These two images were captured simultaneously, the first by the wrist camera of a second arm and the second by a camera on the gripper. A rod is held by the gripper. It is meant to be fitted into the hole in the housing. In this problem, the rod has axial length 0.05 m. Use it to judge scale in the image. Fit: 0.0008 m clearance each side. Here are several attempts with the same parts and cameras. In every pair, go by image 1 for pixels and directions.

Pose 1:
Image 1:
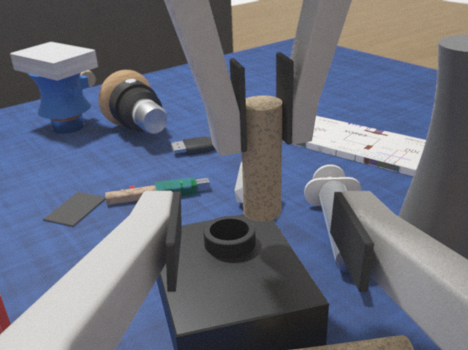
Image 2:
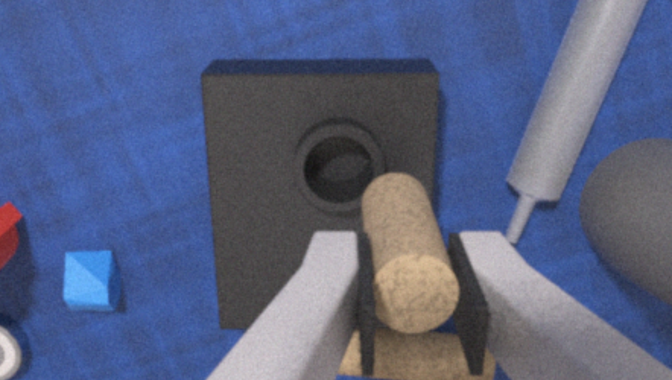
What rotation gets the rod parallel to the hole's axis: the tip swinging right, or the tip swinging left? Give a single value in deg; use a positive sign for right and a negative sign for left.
0
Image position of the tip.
[262, 211]
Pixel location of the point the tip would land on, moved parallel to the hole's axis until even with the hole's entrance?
[262, 230]
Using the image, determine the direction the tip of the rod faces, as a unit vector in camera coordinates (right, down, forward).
[0.07, 0.85, 0.52]

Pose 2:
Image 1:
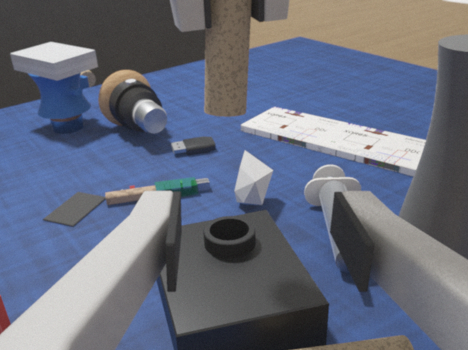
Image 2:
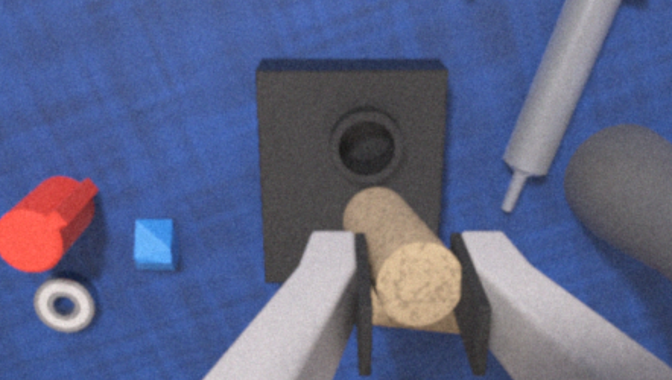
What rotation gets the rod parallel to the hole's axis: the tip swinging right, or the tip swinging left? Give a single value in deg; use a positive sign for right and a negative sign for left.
5
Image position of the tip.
[225, 111]
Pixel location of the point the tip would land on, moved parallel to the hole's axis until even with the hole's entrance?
[231, 232]
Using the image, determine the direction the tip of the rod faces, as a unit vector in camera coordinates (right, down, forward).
[-0.02, 0.91, 0.40]

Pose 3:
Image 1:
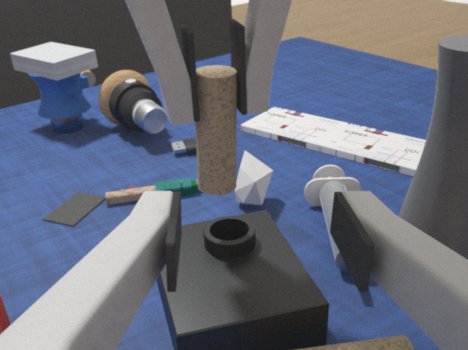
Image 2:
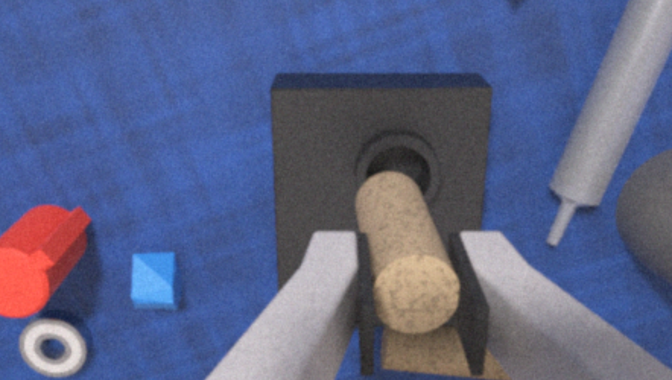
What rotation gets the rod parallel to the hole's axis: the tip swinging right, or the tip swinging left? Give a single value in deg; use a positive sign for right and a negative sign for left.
2
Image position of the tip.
[217, 185]
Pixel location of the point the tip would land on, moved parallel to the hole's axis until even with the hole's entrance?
[220, 230]
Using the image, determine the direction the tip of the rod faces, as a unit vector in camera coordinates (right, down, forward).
[0.03, 0.85, 0.53]
